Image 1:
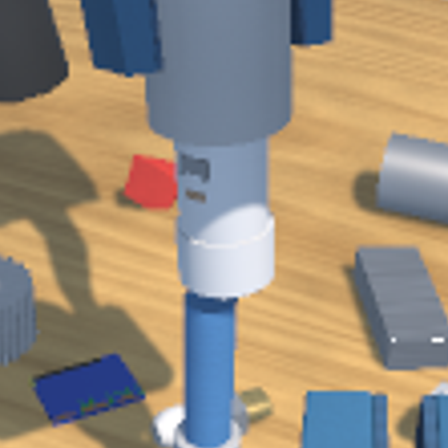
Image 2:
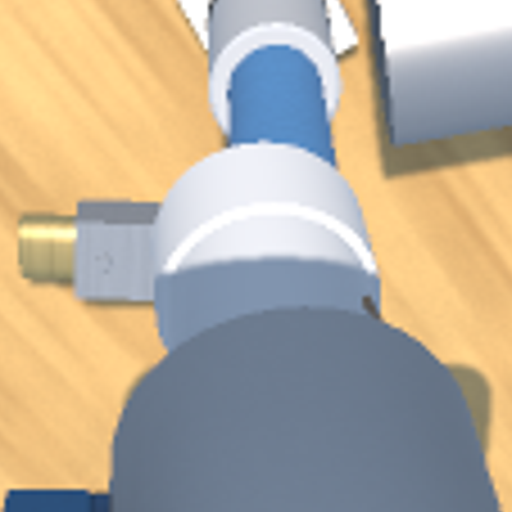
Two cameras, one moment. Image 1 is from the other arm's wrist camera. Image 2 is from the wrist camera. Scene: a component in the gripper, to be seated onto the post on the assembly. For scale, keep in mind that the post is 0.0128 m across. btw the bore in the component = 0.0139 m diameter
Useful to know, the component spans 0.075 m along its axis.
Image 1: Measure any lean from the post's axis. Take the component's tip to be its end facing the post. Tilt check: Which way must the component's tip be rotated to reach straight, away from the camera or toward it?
The tip must be rotated 2° away from the camera.
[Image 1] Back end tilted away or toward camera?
away
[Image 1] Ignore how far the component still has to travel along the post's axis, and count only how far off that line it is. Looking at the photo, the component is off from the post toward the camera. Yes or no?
No
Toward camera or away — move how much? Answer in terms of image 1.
0.8 mm toward the camera.
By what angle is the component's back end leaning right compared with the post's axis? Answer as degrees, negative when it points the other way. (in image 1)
-4
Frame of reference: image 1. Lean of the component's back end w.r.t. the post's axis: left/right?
left
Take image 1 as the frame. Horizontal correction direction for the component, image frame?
left
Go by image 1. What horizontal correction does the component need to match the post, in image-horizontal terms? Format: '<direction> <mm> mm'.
left 3.7 mm
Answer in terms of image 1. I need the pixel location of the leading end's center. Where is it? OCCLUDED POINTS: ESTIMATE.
[226, 272]
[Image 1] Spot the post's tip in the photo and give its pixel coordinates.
[210, 297]
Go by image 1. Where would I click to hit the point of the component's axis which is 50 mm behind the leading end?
[218, 77]
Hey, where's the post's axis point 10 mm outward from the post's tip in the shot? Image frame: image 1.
[211, 263]
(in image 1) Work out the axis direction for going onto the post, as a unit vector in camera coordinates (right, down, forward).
[-0.06, 0.71, 0.70]
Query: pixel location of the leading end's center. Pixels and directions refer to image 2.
[258, 241]
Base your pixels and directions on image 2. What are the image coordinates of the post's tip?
[288, 224]
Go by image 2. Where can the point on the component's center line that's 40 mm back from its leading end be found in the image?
[290, 458]
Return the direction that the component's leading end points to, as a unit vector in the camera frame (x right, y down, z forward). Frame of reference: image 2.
[-0.03, -0.66, 0.75]
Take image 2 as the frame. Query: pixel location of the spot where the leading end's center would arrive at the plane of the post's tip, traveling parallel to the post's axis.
[256, 215]
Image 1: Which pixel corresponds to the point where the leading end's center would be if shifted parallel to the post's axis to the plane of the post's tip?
[225, 296]
